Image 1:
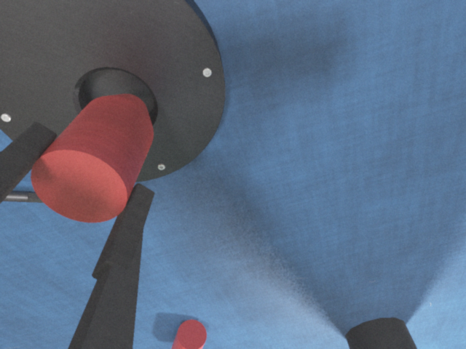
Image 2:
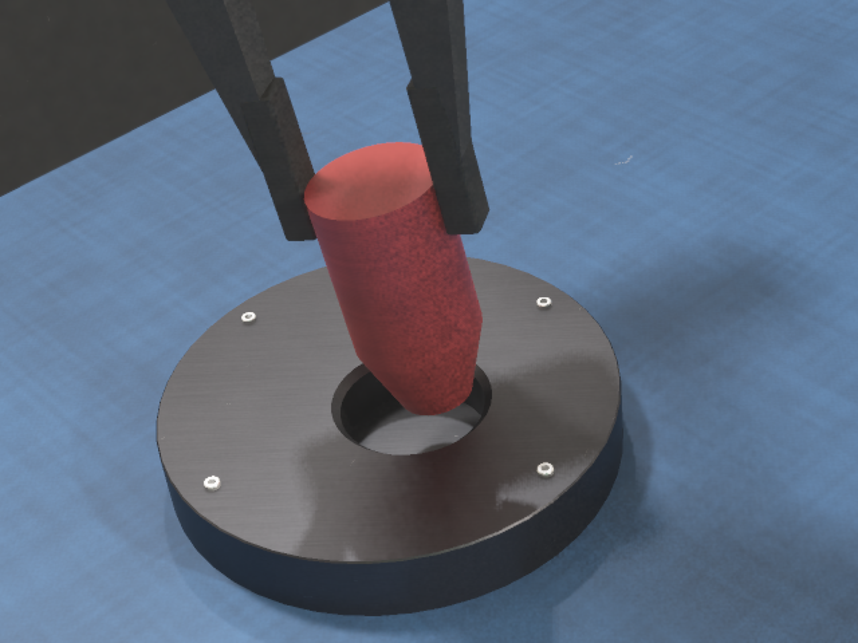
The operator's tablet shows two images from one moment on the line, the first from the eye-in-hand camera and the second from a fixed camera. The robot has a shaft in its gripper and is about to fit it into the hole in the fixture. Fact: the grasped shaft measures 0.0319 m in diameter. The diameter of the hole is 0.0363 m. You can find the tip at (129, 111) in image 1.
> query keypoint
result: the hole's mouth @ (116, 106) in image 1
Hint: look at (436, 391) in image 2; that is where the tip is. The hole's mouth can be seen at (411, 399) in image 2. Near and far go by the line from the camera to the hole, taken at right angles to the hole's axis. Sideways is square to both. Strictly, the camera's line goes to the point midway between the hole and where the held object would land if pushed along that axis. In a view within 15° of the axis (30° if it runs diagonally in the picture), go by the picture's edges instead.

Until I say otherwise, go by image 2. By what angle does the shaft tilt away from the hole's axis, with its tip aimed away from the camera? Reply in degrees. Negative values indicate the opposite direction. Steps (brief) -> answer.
Tip at (436, 391)
50 mm back along its center line: (385, 226)
If it were straight, that would be at (414, 226)
The difference has a component of 6.3 px farther from the camera
At about 2.47 px/mm, that's 6.3 / 2.47 = 2.6 mm
Its tail end leans asin(2.6 / 50) = 3° that way, so its tip points closer to the camera
=> -3
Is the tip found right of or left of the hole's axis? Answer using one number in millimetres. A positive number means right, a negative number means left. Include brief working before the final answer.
Tip at (436, 391), hole at (411, 399)
Gap along the axis ≈ 1.4 mm
Pushed straight in, it lands at (437, 395)
Its miss has a component of 26.0 px right
Scale that way ≈ 4.03 px/mm
Offset = 26.0 / 4.03 = 6.5 mm
=> 6.5
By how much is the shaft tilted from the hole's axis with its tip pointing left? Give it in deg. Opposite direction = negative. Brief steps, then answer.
Tip at (436, 391)
50 mm back along its center line: (385, 226)
If it were straight, that would be at (414, 226)
The difference has a component of 28.1 px left
At about 4.36 px/mm, that's 28.1 / 4.36 = 6.4 mm
Its tail end leans asin(6.4 / 50) = 7° that way, so its tip points right
=> -7
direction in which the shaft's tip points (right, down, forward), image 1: [0.01, -0.59, 0.81]
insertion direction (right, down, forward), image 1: [-0.09, -0.66, 0.75]
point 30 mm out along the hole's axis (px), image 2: (397, 304)
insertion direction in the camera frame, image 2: [0.10, 0.78, 0.62]
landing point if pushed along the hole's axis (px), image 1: (129, 109)
